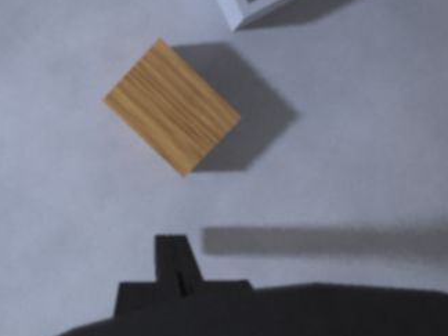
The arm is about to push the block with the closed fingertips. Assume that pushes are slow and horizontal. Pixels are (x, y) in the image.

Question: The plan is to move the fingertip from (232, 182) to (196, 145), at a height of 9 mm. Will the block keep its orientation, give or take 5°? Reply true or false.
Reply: true
